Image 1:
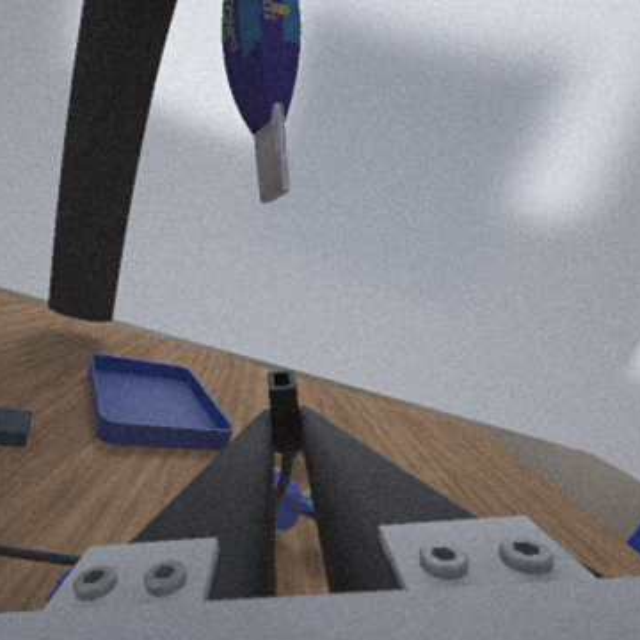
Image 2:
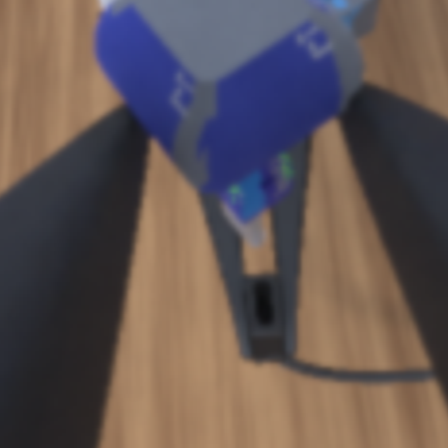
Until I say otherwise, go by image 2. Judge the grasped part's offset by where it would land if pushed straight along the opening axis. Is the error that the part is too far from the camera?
No
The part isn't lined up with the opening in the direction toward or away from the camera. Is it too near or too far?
Too near
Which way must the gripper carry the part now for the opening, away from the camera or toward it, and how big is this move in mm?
Away from the camera, 4.3 mm.
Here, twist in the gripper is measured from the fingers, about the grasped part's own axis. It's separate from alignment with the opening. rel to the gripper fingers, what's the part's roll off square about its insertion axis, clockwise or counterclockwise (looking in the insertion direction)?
counterclockwise
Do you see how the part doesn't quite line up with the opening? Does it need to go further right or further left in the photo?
It needs to go further right.
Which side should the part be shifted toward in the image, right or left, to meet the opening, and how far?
Right, 3.1 mm
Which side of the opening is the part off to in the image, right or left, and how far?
Left, 3.1 mm
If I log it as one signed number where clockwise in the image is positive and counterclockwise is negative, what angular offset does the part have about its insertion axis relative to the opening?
-32°
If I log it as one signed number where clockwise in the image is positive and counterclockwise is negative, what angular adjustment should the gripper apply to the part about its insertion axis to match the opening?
32°
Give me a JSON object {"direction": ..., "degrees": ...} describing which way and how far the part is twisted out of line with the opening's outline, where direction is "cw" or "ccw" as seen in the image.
{"direction": "ccw", "degrees": 32}
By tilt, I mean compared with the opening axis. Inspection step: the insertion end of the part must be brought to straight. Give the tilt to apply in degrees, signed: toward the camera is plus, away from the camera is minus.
9°
